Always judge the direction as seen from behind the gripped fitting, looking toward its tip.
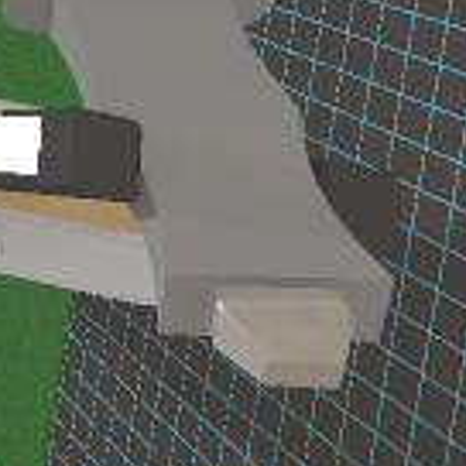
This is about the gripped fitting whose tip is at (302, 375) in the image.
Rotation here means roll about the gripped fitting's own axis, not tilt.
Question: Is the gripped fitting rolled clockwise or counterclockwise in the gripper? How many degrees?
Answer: clockwise, 17°
